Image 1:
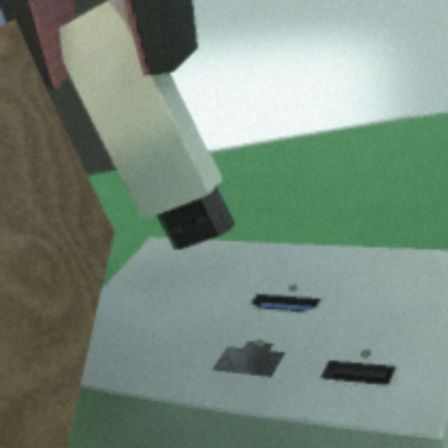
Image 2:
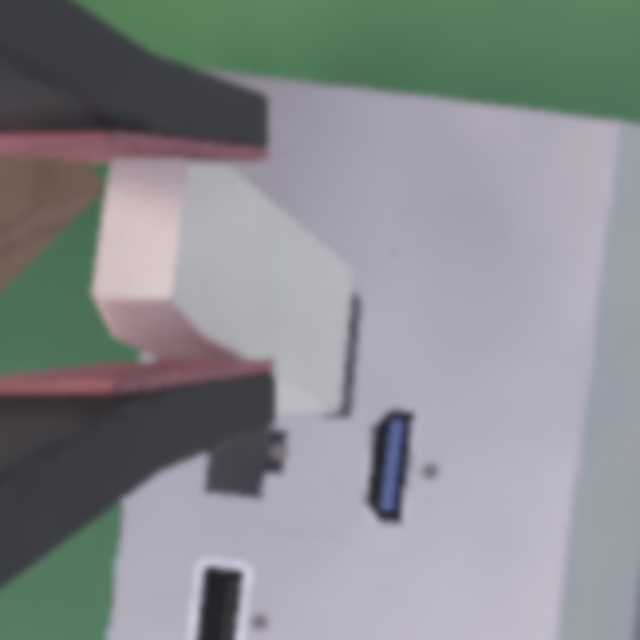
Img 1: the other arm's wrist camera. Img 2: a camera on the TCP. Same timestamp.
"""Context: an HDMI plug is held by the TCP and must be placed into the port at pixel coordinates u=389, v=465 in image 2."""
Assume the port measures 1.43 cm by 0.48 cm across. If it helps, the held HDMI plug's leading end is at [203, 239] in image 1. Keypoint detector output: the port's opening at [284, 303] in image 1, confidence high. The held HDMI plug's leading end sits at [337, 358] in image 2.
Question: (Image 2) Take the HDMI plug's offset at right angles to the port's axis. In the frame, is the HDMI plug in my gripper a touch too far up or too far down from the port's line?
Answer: up
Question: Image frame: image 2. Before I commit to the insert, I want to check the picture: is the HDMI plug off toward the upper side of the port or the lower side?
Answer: It's off toward the upper side in the picture.
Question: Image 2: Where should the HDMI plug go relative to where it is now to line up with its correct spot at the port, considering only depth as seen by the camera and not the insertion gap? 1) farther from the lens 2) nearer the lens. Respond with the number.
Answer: 1
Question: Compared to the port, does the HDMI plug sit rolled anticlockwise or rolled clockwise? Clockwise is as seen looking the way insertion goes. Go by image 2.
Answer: Anticlockwise
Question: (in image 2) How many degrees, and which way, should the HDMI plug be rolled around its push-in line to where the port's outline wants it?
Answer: 8° clockwise.
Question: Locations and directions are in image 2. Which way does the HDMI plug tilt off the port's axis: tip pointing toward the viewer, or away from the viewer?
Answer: Away
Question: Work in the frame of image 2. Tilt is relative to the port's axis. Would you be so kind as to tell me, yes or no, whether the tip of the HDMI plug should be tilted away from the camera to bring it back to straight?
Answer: No
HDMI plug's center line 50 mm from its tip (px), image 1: [90, 13]
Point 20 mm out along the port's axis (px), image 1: [266, 218]
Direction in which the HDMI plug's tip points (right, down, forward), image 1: [0.41, 0.87, 0.28]
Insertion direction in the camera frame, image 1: [0.15, 0.87, 0.47]
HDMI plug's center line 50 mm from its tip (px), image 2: [141, 227]
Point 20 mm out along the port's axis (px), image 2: [312, 490]
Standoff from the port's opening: 15.3 mm
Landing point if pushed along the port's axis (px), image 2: [393, 349]
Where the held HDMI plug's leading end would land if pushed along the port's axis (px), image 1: [219, 301]
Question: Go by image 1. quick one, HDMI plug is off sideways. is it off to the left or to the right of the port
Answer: to the left
